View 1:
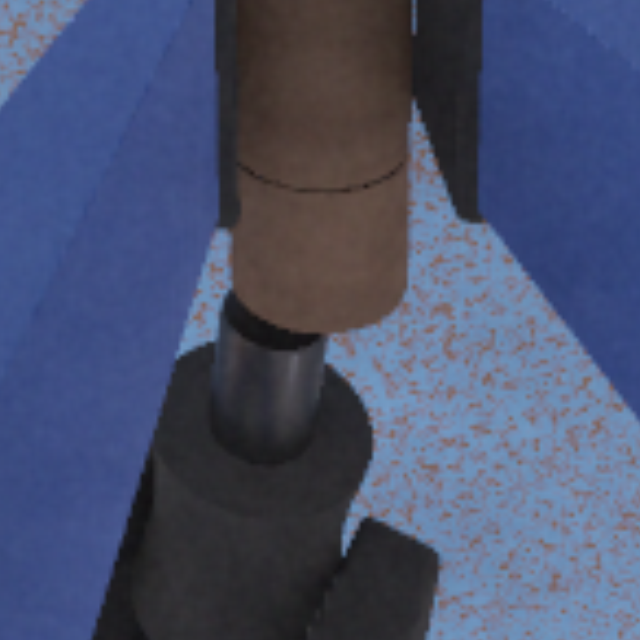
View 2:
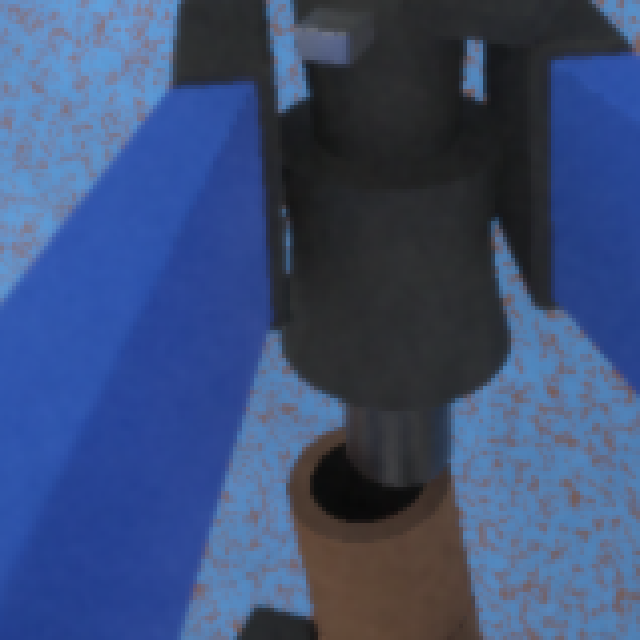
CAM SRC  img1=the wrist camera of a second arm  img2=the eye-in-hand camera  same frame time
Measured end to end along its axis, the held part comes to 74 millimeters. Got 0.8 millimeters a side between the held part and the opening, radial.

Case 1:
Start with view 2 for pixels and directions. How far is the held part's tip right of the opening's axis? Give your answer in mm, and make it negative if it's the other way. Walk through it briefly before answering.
Tip at (399, 449), opening at (367, 477)
Gap along the axis ≈ 4.5 mm
Pushed straight in, it lands at (406, 483)
Its miss has a component of 36.1 px right
Scale that way ≈ 9.03 px/mm
Offset = 36.1 / 9.03 = 4.0 mm
Final answer: 4.0

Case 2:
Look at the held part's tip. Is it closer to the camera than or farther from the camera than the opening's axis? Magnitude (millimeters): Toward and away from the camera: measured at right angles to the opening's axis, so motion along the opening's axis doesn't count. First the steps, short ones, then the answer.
View 2: tip at (399, 449), opening at (367, 477)
View 1: tip at (275, 311), opening at (318, 273)
Let g be the gap along the axis, d the offset away from view 2's camera, and s the offset to the right in view 2
s ≈ 4.0 mm
In view 2 it looks 2.0 mm out along the axis: 0.76 g + 0.65 d - 0.01 s = 2.0
In view 1 it looks 3.9 mm out along the axis: 0.81 g - 0.54 d - 0.23 s = 3.9
Solving: g = 4.5 mm, d = -2.1 mm
Final answer: closer, 2.1 mm

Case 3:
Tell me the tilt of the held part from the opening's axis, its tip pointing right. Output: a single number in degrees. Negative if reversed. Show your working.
Tip at (399, 449)
30 mm back along its center line: (389, 199)
If it were straight, that would be at (351, 204)
The difference has a component of 38.0 px right
At about 9.67 px/mm, that's 38.0 / 9.67 = 3.9 mm
Its back end leans asin(3.9 / 30) = 7° that way, so its tip points left
Final answer: -7

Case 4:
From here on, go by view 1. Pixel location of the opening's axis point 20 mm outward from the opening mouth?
(318, 435)

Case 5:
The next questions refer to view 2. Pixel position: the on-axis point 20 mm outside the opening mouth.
(336, 321)

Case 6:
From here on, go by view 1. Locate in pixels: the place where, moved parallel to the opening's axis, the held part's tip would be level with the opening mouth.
(275, 274)

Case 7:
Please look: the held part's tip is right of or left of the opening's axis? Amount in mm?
left, 4.5 mm

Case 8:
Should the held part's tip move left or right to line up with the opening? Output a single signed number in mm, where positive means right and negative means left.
4.5
